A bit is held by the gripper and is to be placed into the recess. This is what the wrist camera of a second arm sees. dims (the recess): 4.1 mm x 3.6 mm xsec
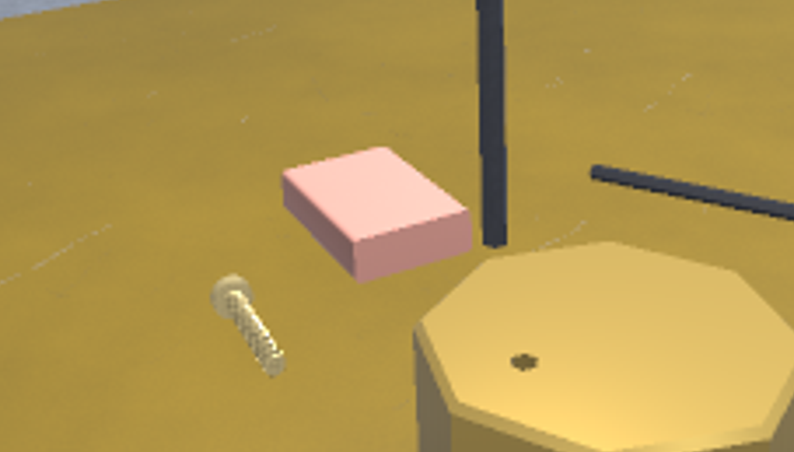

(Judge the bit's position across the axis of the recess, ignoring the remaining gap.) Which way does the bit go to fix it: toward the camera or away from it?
Away from the camera, 2.3 mm.
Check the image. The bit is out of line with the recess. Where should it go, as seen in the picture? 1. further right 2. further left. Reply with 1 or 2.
1
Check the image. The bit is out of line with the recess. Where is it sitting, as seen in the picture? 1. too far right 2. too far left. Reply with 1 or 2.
2
